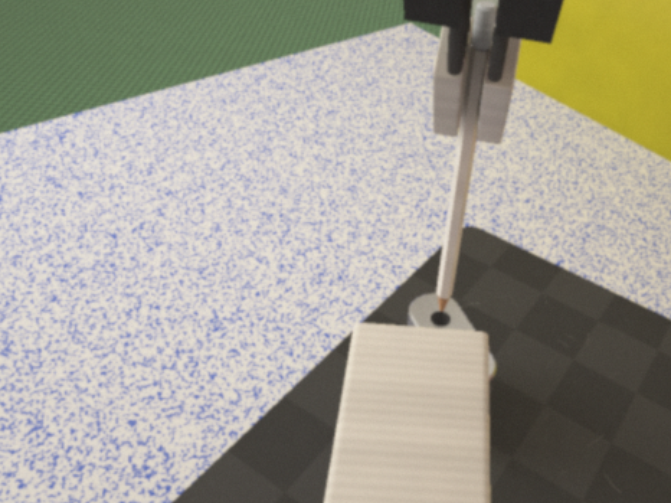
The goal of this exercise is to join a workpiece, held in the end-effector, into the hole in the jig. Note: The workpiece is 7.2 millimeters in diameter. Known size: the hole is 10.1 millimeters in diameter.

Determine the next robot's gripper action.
It's lined up and straight, so guide it straight in.
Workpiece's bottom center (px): (441, 315)
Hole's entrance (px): (440, 318)
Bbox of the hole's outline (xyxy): [430, 311, 451, 326]
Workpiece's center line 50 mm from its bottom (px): (453, 234)
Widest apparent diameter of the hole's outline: 21 px
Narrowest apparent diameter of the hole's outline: 15 px
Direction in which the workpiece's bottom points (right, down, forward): [-0.11, 0.75, 0.66]
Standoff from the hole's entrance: 3 mm
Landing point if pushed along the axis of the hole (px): (440, 319)
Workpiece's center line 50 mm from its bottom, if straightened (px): (453, 234)
